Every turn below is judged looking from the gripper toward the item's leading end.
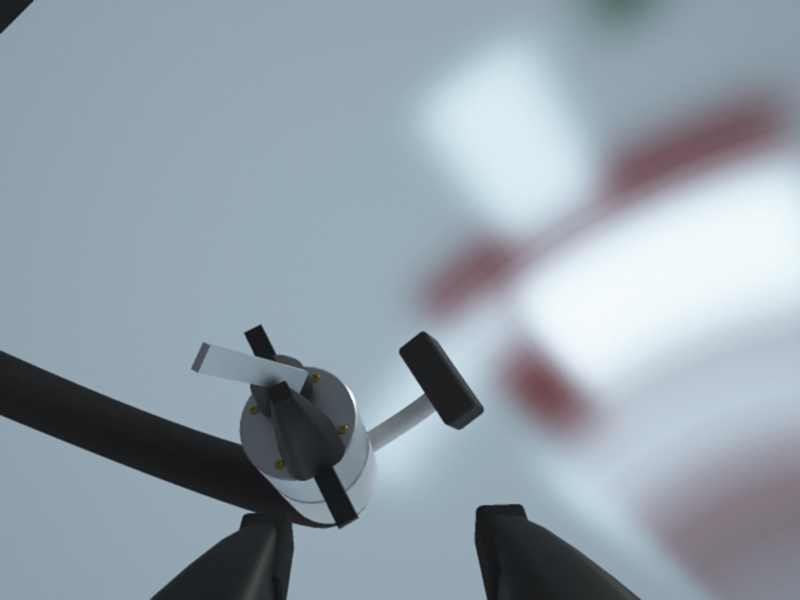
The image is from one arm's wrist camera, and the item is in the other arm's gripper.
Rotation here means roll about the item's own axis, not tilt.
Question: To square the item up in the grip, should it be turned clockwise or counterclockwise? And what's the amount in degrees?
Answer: Counterclockwise, 31 degrees
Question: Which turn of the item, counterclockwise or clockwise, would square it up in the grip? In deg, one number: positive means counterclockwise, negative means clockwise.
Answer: +31
